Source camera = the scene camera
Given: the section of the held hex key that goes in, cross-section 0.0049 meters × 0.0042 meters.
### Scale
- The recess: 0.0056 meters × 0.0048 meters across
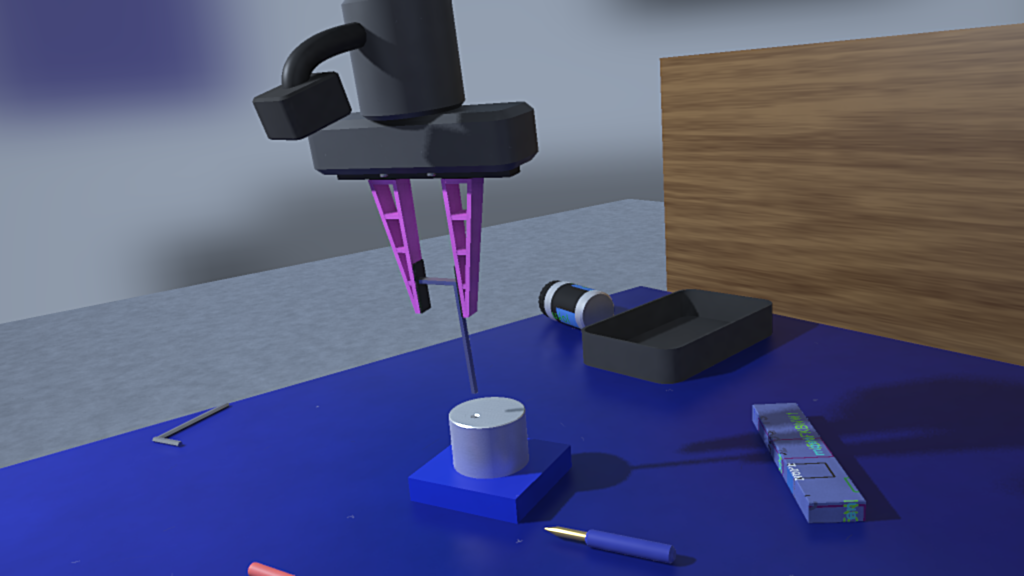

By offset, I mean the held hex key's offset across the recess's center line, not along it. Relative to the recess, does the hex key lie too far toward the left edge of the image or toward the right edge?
It lies too far toward the right edge.
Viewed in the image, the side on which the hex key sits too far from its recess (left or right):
Right
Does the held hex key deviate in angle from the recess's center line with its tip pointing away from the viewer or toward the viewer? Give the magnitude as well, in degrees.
away, 5.5°
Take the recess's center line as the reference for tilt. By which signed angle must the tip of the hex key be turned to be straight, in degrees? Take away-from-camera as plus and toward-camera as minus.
-5.5°
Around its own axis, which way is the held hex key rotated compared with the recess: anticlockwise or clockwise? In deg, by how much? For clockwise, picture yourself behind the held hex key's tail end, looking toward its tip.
Can't tell exactly from this view: somewhere between 48.0° clockwise and 15.0° anticlockwise. I'd look again from closer, or from another side.
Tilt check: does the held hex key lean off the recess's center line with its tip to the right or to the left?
right
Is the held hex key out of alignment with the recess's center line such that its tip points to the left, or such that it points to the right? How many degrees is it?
right, 3.8°
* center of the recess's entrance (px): (474, 416)
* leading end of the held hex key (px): (474, 392)
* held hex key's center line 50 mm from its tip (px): (463, 322)
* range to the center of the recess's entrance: 54.1 cm
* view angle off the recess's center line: 67.2°
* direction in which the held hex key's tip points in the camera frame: [0.13, 0.93, 0.34]
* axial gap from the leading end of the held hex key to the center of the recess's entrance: 15.7 mm
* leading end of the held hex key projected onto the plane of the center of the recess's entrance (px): (477, 414)
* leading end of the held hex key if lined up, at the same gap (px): (472, 393)
